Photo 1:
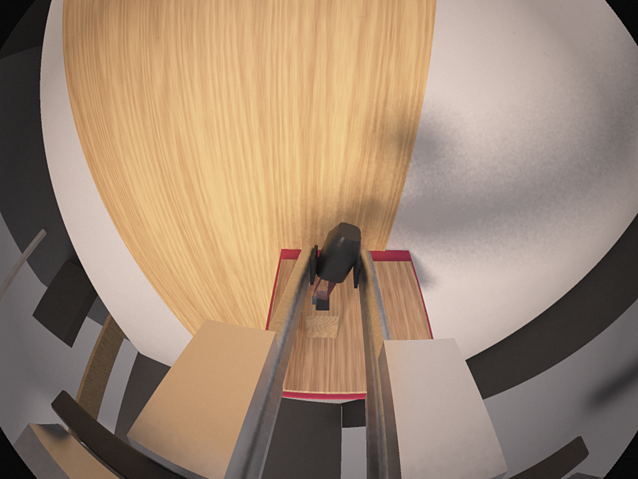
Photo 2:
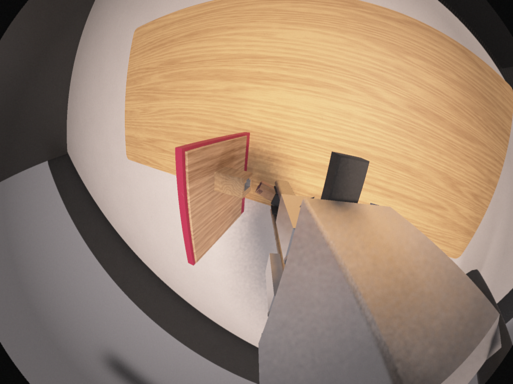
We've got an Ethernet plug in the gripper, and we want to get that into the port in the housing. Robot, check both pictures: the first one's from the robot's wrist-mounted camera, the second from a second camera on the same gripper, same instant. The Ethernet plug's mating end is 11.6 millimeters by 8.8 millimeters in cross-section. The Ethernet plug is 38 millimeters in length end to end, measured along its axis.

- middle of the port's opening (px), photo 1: (322, 300)
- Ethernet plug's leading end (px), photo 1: (320, 289)
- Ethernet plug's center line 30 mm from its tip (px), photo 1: (342, 245)
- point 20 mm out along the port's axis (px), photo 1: (322, 276)
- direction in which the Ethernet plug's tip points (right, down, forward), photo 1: [-0.28, 0.71, 0.65]
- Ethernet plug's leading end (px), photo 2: (258, 186)
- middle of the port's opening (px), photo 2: (247, 185)
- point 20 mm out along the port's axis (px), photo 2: (270, 190)
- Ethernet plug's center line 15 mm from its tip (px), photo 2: (275, 195)
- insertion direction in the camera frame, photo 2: [-0.93, -0.23, 0.29]
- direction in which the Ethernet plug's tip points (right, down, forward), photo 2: [-0.86, -0.48, 0.16]
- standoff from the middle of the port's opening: 10.1 mm
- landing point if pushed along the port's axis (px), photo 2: (247, 184)
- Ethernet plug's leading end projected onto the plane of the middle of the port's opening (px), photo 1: (320, 300)

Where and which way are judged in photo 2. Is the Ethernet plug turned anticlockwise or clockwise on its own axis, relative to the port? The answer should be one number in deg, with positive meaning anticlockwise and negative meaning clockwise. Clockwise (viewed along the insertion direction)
-4

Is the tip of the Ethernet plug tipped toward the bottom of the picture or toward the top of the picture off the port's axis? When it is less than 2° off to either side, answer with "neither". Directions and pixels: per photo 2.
up

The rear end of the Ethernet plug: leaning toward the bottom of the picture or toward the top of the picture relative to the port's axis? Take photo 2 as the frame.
down

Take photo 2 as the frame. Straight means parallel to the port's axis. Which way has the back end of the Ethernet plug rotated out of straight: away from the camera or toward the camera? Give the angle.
Away from the camera, 7°

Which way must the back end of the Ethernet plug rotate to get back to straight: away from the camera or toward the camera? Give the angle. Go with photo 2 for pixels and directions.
Toward the camera, 7°
